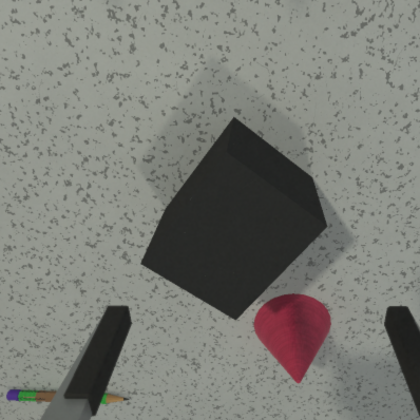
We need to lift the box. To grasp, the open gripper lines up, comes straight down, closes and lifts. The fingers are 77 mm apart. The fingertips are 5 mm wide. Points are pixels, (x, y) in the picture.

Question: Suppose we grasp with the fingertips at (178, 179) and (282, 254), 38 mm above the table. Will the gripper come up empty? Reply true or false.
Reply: false
